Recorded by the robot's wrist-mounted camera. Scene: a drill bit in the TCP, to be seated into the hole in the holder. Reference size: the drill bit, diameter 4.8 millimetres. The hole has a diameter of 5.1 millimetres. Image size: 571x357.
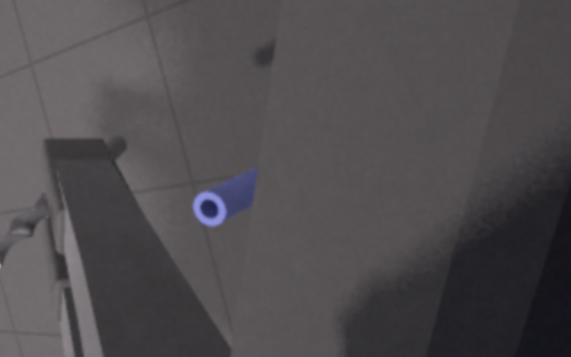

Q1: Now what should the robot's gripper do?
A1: Swing the drill bit's tail end 11 deg toward the top of the picture and 16 deg away from the viewer, pivoting on its leading end. Shift the drill bit 24 mm toward the bottom of the picture and 12 mm toward the viewer. Then guide it straight in.
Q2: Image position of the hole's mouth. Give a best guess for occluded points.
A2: (209, 209)
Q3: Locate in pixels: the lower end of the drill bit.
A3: (118, 144)
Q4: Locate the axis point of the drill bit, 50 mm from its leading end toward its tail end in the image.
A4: (40, 213)
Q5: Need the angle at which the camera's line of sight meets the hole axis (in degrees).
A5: 34 deg
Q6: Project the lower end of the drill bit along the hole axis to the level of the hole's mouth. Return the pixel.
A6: (136, 138)
